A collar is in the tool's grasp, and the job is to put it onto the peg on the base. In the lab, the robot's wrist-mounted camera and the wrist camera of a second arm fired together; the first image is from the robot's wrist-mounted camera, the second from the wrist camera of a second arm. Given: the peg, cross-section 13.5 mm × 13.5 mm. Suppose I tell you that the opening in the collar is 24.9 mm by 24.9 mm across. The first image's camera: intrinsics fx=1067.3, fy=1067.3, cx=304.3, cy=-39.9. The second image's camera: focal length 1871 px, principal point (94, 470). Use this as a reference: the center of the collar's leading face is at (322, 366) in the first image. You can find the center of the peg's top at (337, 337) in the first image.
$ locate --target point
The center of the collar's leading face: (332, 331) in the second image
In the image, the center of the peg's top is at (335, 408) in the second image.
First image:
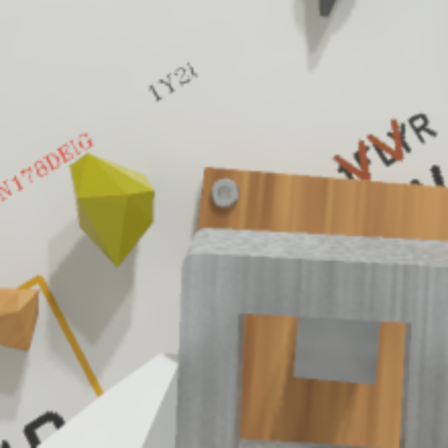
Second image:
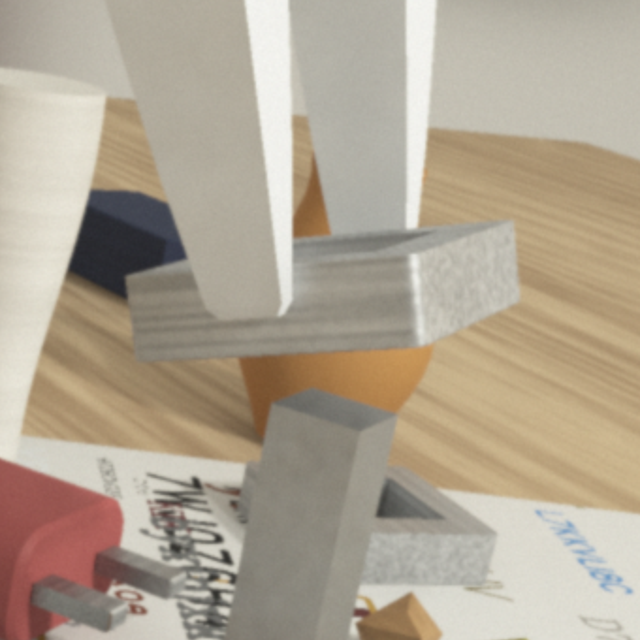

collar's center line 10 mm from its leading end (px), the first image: (321, 396)
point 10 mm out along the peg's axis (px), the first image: (337, 342)
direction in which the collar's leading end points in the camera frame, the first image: [0.04, -0.06, 1.00]
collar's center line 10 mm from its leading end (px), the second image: (325, 259)
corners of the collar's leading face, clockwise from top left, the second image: (130, 363), (258, 317), (523, 300), (424, 348)
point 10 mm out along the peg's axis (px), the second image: (350, 340)
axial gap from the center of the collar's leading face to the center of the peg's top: 10 mm
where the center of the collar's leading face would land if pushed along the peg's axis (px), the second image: (318, 399)
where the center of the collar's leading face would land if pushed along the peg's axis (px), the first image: (324, 359)
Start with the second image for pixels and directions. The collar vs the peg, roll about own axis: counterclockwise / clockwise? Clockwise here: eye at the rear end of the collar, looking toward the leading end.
counterclockwise
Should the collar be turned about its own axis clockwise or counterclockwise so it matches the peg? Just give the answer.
clockwise
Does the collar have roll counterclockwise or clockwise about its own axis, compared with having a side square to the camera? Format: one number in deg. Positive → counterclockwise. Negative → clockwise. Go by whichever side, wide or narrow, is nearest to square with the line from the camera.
-23.1
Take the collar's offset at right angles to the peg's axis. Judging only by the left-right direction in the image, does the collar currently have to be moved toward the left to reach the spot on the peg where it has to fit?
No
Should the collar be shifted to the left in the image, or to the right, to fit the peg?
It should be shifted to the right.
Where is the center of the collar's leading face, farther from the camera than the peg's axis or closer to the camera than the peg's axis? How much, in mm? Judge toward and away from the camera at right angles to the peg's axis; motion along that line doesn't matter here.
3 mm farther
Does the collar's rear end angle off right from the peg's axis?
no
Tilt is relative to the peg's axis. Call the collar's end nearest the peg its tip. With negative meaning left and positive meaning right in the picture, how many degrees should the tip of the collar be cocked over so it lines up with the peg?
-17.5°
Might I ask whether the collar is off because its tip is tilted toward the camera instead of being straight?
Yes
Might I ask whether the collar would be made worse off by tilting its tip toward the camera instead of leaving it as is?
Yes
